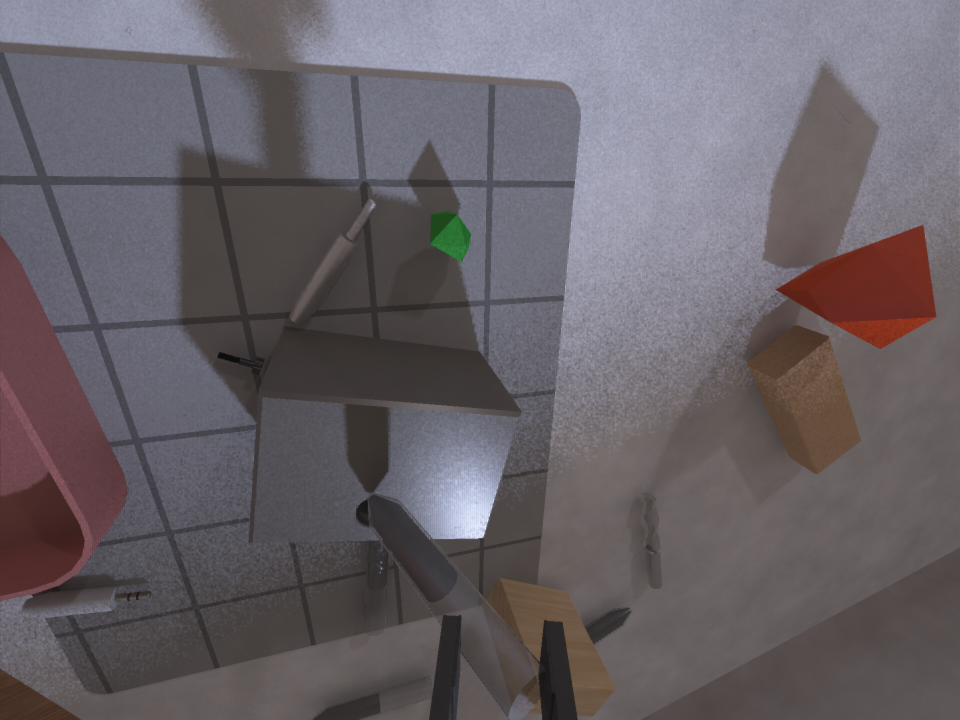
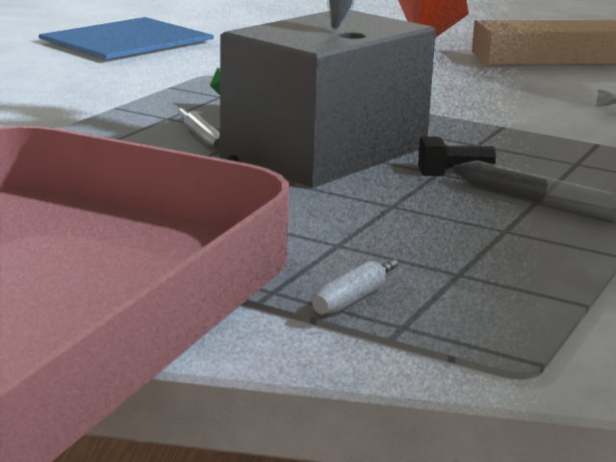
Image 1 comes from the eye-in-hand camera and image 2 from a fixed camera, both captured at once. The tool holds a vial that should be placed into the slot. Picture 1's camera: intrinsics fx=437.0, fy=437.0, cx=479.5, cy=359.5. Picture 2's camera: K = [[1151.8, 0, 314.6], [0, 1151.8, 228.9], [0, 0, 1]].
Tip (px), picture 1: (371, 496)
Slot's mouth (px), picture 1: (374, 512)
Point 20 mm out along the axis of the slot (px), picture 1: (377, 555)
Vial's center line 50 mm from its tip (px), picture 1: (452, 599)
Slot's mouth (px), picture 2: (351, 35)
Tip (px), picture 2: (334, 29)
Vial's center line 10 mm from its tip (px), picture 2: (339, 8)
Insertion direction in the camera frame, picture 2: [-0.04, 0.93, 0.38]
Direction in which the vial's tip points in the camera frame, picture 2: [-0.22, 0.97, 0.03]
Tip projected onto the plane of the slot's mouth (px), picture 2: (334, 32)
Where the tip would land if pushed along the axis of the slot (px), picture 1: (371, 493)

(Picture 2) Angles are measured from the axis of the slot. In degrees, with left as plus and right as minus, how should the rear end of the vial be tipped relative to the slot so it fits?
+10°

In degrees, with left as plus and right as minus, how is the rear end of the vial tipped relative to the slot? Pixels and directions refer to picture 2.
-10°

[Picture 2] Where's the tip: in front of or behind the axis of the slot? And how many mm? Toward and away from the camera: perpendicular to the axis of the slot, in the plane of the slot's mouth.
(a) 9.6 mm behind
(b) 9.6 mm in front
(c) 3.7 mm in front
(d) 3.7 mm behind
d

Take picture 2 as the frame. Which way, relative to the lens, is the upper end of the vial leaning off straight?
Away from the lens
